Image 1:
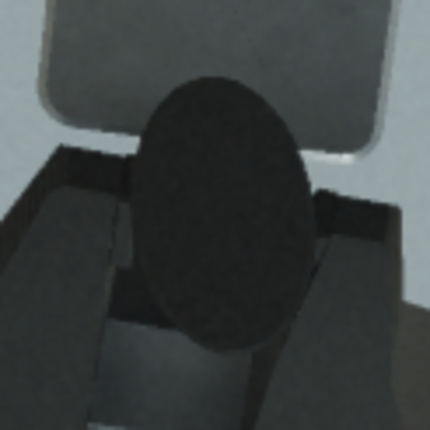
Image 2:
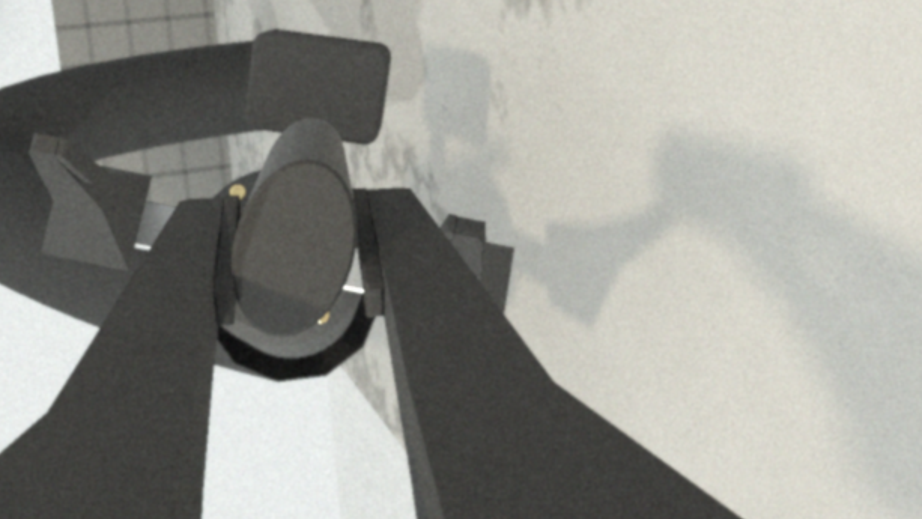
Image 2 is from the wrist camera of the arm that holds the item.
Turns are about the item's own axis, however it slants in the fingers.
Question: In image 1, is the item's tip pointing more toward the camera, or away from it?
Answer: Toward

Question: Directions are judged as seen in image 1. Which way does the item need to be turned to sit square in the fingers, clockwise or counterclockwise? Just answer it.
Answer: Clockwise

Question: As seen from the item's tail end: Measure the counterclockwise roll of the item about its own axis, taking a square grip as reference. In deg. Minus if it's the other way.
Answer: -18
